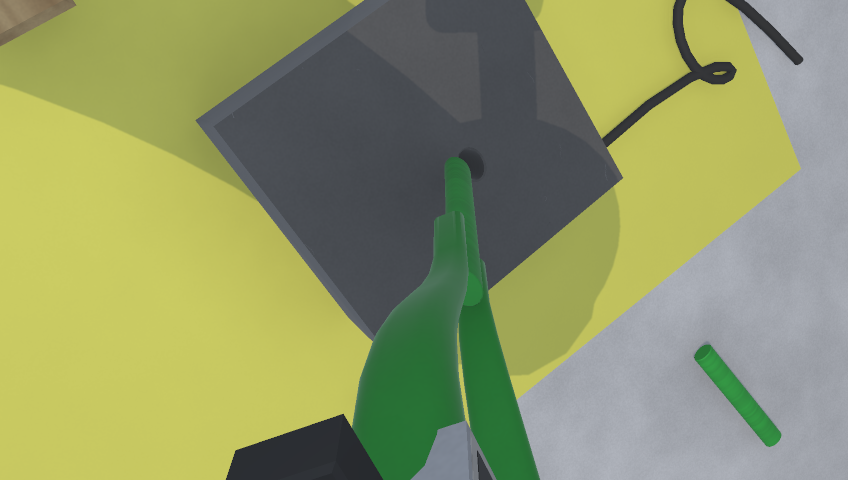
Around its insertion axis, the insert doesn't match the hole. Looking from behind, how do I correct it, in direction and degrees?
Counter-clockwise by 3.2°
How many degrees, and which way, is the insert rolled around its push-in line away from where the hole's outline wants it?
3.2° clockwise.
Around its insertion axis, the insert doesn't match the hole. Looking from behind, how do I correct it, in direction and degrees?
Counter-clockwise by 3.2°
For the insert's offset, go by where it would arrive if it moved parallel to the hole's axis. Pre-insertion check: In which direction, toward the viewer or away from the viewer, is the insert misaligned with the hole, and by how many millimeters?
Toward the viewer, 5.1 mm
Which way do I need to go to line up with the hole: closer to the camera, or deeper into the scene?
Deeper into the scene.
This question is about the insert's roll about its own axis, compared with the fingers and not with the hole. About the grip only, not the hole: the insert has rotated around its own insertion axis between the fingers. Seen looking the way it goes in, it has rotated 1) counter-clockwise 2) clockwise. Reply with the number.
1
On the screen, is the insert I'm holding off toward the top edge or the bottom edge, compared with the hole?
bottom
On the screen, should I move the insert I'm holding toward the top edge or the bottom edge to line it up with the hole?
top
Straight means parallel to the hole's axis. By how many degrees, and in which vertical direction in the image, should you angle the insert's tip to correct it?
20.8° down
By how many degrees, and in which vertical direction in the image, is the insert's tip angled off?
20.8° up
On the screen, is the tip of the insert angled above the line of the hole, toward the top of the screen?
Yes
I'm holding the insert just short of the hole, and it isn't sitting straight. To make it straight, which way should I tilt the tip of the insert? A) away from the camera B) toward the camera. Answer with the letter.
B
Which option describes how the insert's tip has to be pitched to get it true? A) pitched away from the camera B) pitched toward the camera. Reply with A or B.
B
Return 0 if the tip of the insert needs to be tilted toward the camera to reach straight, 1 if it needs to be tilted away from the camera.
0
